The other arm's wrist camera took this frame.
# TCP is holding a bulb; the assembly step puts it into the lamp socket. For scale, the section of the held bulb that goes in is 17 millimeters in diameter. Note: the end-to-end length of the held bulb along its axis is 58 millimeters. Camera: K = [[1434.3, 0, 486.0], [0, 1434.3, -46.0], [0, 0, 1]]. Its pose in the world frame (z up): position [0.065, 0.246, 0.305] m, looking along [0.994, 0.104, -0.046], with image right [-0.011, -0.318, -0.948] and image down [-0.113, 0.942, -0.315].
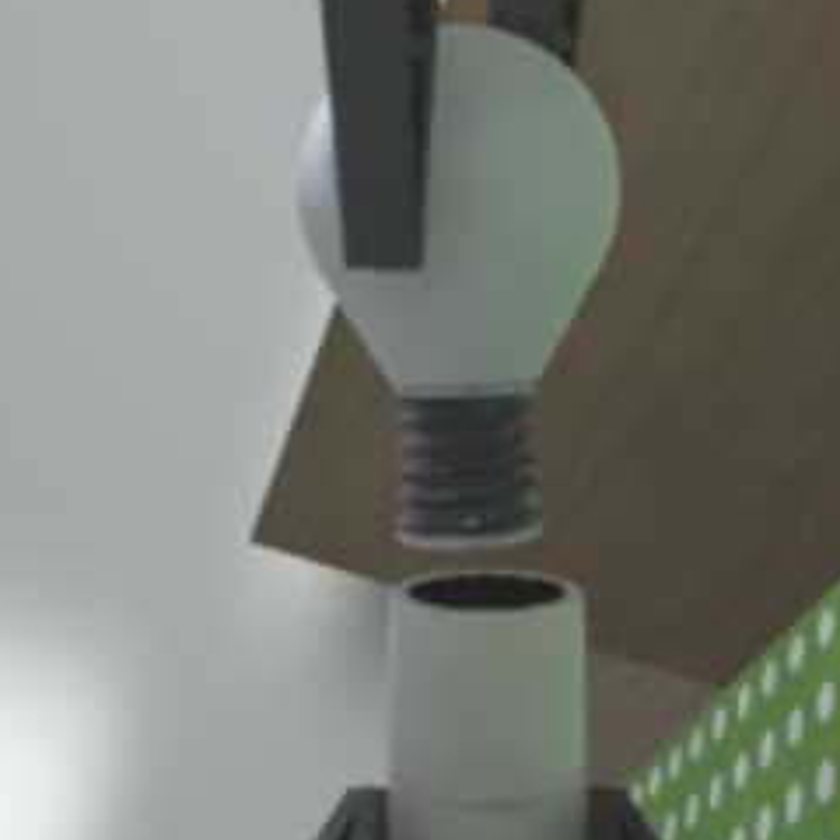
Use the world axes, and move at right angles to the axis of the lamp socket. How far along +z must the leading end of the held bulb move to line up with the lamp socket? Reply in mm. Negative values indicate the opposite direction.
-2.0
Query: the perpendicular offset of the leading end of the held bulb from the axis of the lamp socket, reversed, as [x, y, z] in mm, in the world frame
[2.6, 0.2, -2.0]
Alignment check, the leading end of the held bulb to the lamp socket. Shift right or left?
Right
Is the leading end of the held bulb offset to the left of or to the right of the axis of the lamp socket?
Left
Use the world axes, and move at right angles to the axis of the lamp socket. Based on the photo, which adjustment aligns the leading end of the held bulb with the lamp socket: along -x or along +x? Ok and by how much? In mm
2.6 mm +x
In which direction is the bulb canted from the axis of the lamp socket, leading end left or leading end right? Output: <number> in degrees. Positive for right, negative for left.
2
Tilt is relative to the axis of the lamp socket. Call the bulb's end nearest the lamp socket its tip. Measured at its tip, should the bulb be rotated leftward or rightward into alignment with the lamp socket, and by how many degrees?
Leftward, 2°
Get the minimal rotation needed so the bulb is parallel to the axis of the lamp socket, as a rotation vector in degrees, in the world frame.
[2, 0, -1]
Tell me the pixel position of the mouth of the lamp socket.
(486,591)
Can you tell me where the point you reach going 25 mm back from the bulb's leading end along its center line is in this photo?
(462,308)
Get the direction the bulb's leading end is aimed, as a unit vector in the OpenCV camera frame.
[0.04, 0.98, -0.21]
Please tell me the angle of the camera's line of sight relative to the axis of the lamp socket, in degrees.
78
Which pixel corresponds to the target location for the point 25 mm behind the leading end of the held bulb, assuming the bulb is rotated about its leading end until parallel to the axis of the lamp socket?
(471,308)
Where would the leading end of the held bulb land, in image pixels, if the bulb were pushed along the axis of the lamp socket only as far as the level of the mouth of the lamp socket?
(470,596)
